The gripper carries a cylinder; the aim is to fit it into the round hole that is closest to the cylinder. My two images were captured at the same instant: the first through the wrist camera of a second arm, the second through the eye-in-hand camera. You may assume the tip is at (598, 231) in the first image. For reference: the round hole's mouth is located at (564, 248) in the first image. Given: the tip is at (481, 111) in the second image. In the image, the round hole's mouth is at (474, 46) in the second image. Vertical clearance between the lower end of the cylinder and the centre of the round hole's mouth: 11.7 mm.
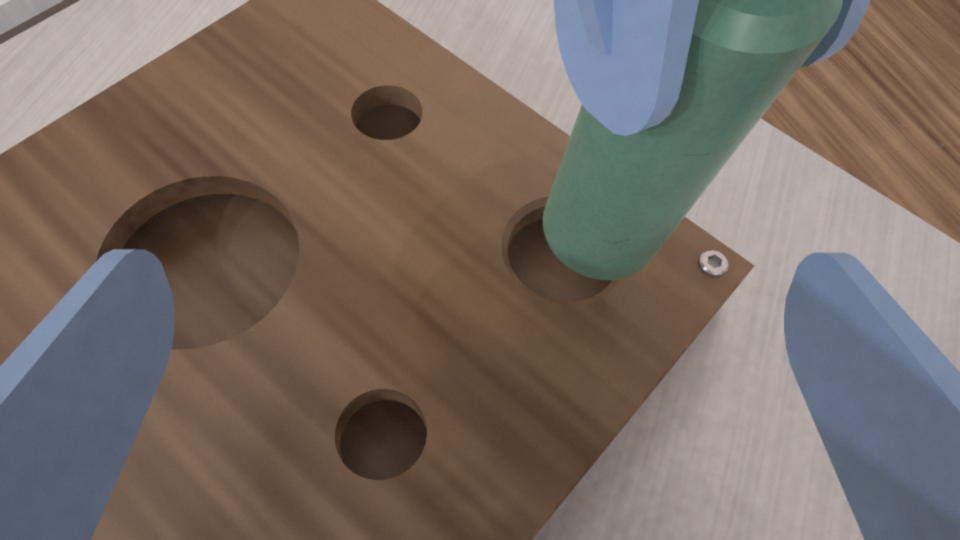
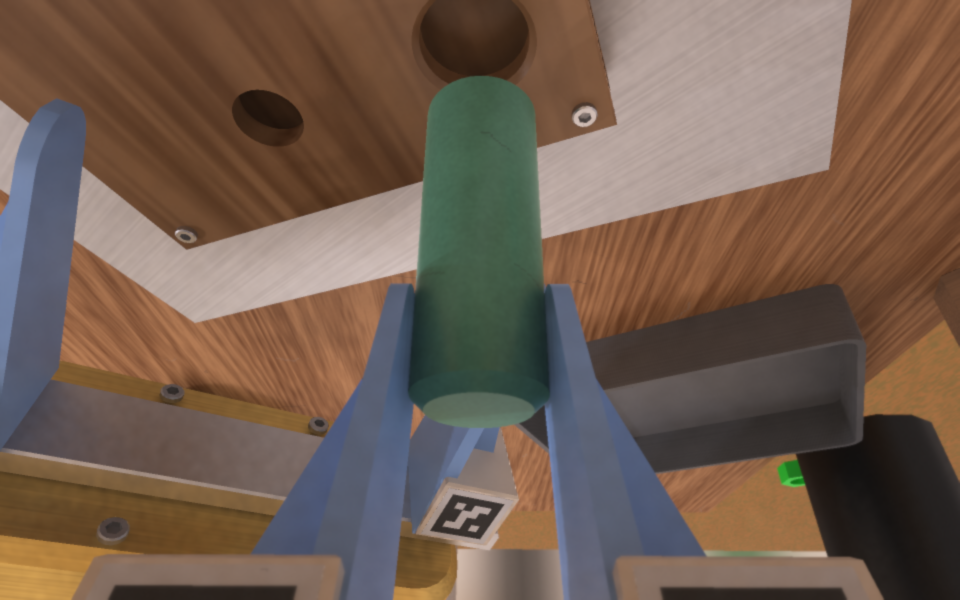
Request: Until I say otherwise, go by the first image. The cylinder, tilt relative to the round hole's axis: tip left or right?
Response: left
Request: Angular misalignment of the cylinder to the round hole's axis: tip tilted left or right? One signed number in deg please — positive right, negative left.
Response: -4
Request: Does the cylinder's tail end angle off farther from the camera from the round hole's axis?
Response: no
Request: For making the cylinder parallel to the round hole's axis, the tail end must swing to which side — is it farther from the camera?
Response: yes
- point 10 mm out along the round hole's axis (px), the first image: (573, 216)
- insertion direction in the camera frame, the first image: [-0.04, 0.47, 0.88]
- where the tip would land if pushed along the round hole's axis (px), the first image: (585, 266)
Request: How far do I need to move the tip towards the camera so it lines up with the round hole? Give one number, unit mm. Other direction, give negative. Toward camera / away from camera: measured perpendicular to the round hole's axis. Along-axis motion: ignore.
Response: -2.3
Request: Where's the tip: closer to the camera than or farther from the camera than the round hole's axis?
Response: closer
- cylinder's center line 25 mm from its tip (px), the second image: (480, 231)
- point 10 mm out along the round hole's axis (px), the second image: (473, 80)
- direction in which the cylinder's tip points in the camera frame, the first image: [-0.08, 0.39, 0.92]
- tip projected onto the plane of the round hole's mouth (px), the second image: (481, 70)
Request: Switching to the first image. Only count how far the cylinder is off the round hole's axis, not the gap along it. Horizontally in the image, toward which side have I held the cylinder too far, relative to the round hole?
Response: The right.
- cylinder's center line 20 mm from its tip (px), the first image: (636, 162)
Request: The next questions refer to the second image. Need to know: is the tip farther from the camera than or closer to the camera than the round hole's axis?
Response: farther
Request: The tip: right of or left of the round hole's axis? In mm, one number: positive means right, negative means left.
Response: 1.4
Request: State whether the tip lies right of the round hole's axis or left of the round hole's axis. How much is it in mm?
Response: 1.4 mm right
